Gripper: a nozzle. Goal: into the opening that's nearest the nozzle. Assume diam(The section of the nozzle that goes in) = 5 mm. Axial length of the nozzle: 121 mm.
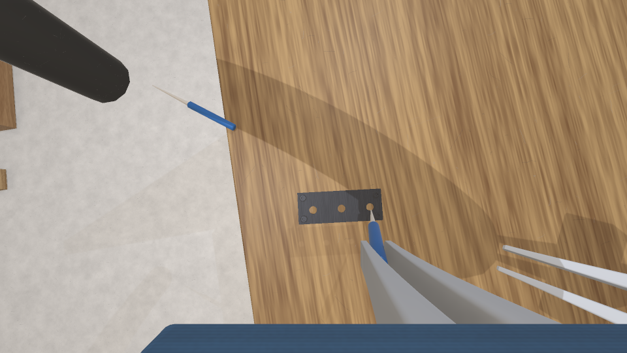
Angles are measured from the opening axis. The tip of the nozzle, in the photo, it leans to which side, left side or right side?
right
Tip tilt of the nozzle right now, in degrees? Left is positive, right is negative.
-12°
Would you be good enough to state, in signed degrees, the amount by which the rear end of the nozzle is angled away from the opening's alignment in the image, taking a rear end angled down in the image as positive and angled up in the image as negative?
+10°
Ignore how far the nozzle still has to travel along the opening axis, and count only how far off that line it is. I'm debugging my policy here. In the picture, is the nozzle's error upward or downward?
Downward
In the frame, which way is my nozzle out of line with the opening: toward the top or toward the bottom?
bottom
